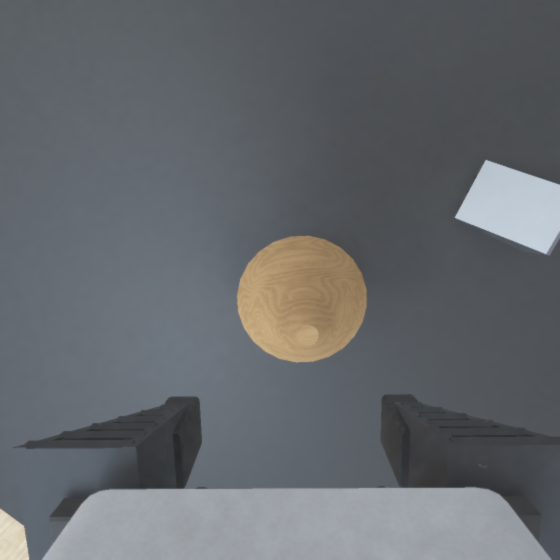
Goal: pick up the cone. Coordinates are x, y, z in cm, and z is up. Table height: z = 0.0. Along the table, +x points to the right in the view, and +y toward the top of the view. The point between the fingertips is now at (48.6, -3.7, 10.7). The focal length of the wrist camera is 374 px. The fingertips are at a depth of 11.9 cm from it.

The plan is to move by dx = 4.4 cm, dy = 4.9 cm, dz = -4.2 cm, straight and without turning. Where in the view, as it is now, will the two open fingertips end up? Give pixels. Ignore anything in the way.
(327, 254) and (469, 251)

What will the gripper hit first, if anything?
Nothing
